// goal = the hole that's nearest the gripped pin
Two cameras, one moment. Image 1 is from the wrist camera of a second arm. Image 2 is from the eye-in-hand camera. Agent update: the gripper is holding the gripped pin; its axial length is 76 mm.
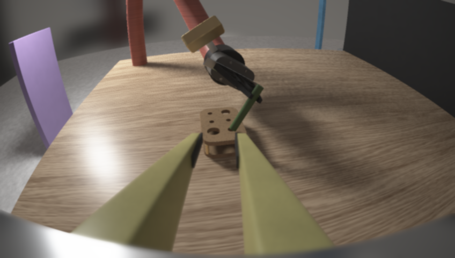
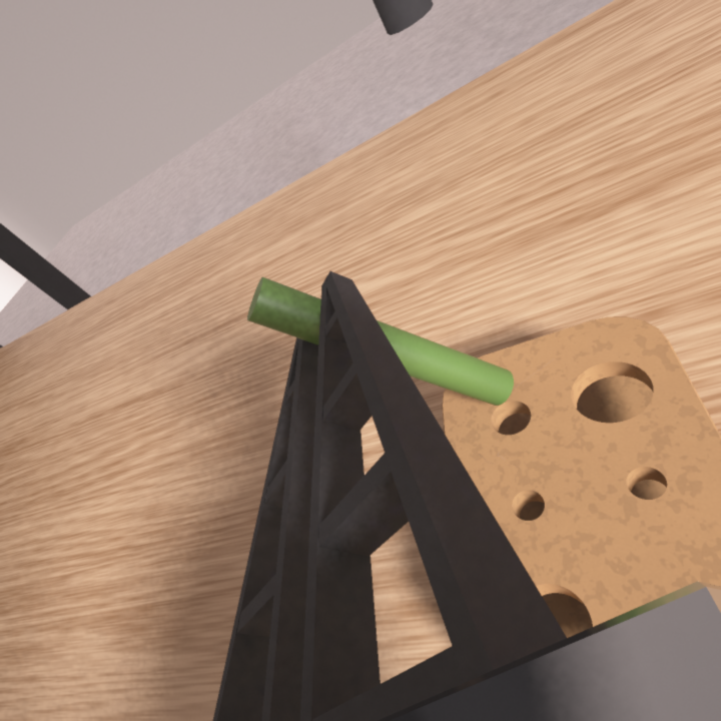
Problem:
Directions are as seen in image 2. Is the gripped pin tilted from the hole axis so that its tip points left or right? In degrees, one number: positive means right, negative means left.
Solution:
+32
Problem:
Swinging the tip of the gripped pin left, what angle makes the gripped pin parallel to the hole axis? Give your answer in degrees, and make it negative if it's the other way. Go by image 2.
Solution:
+32
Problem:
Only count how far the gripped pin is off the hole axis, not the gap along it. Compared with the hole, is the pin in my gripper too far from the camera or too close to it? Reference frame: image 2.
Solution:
It's too far from the camera.
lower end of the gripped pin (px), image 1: (232, 129)
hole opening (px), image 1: (231, 129)
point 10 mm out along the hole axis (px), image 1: (231, 123)
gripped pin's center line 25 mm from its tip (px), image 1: (241, 115)
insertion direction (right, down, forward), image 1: [0.01, 0.84, 0.55]
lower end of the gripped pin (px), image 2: (500, 387)
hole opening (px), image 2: (510, 417)
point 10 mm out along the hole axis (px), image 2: (499, 398)
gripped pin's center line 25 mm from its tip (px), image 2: (430, 362)
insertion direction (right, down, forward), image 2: [0.50, 0.60, 0.62]
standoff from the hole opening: 5.3 mm
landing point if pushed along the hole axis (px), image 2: (505, 397)
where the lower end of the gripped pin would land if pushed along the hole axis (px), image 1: (232, 132)
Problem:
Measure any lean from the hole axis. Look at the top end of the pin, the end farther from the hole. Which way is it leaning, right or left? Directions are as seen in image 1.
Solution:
Right
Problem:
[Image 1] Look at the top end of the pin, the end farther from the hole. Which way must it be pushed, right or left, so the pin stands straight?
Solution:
Left
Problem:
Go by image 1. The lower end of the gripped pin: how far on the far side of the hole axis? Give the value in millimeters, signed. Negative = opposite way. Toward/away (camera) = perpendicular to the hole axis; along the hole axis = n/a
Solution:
-7.6
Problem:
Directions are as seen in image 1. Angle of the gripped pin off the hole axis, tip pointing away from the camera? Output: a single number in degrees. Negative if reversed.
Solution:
-10
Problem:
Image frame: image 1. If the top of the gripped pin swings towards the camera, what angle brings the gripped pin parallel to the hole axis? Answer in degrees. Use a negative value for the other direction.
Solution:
+10
